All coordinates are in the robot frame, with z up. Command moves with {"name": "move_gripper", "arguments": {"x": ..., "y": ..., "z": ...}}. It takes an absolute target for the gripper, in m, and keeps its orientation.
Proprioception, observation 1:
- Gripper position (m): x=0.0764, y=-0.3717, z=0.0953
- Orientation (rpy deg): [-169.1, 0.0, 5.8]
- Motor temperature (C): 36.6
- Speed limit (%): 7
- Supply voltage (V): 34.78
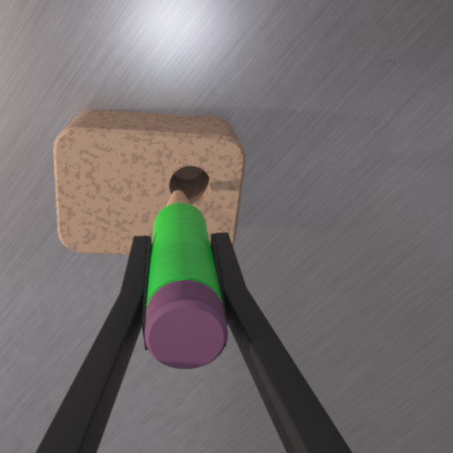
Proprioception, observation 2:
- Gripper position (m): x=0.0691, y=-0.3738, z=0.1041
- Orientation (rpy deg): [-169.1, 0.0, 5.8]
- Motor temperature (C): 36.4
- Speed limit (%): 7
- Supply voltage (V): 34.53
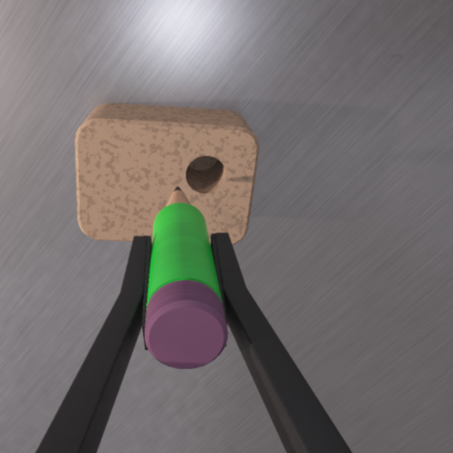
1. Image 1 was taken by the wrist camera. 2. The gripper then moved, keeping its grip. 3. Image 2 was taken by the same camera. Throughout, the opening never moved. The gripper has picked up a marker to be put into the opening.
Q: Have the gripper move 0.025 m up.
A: {"name": "move_gripper", "arguments": {"x": 0.0691, "y": -0.3738, "z": 0.1291}}
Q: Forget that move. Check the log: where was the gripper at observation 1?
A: x=0.0764, y=-0.3717, z=0.0953
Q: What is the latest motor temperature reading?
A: 36.4 C
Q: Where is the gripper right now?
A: x=0.0691, y=-0.3738, z=0.1041
